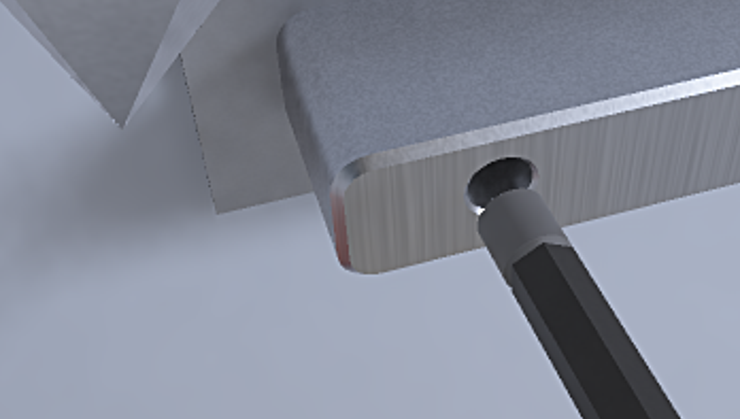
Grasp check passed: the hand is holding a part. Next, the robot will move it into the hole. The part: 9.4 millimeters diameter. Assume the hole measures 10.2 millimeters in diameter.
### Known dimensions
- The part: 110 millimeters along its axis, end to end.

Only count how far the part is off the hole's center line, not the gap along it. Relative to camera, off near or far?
Near

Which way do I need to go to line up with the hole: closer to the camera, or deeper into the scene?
Deeper into the scene.

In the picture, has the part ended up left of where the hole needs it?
Yes

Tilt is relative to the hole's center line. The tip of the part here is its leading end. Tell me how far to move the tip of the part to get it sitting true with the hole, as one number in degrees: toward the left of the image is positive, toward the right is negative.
-3°

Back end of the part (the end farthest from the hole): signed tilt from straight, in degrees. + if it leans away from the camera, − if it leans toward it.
-3°

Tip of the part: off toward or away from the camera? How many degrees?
Away, 3°
